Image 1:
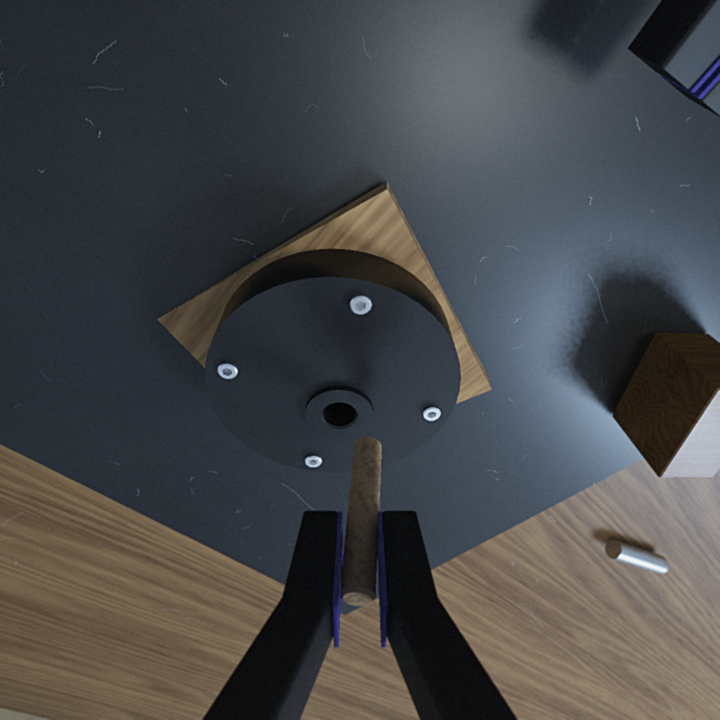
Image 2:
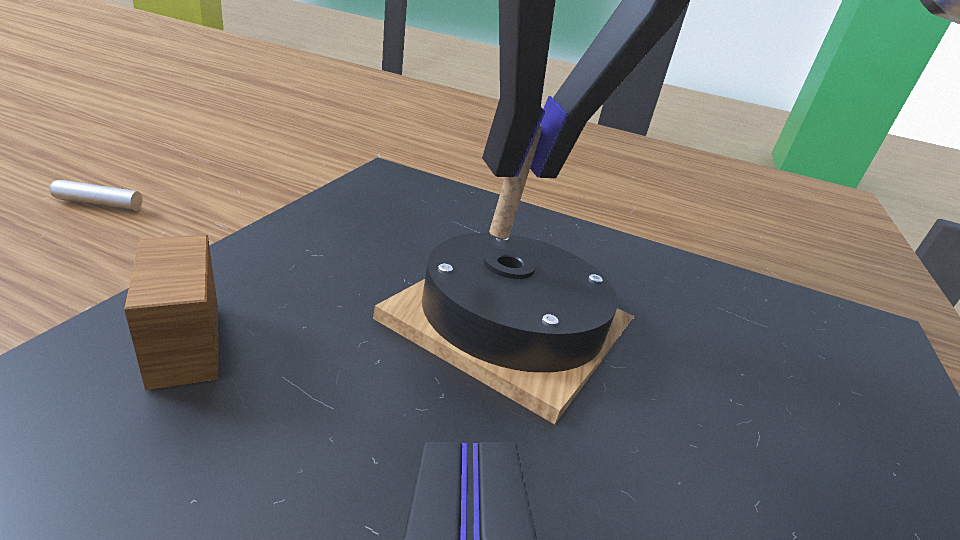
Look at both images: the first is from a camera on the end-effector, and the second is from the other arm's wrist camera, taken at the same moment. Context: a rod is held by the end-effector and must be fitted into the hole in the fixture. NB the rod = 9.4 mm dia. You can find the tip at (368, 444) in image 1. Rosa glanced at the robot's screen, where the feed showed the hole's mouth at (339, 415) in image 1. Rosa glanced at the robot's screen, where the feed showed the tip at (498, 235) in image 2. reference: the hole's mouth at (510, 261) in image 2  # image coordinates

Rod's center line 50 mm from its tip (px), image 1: (357, 591)
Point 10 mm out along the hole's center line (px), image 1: (338, 436)
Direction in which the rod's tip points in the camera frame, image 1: [0.07, -0.62, 0.78]
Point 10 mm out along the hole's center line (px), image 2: (514, 242)
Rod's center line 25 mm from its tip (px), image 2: (514, 184)
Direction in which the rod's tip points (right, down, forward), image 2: [-0.25, 0.87, 0.42]
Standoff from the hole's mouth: 14.1 mm
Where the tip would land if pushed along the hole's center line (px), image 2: (492, 262)
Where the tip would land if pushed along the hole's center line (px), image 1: (366, 415)

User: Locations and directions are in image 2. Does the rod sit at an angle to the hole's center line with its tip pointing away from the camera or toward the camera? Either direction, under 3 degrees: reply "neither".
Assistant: Toward

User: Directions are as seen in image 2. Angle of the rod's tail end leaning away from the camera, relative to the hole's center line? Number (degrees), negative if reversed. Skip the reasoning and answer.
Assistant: 4

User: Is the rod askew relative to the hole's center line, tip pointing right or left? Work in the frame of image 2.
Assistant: Left

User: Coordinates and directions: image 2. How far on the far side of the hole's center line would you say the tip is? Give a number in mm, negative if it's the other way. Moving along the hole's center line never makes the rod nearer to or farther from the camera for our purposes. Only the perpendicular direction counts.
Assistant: -6.1

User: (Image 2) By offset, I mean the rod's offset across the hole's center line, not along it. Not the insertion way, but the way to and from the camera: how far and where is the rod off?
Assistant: 6.1 mm too close to the camera

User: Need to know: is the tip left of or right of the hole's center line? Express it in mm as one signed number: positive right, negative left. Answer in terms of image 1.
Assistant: 10.0

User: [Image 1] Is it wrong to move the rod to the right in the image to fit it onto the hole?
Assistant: Yes
